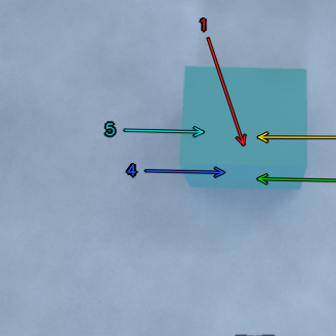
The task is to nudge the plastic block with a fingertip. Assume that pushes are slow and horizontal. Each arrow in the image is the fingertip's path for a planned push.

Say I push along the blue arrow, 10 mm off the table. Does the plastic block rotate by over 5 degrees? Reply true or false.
true
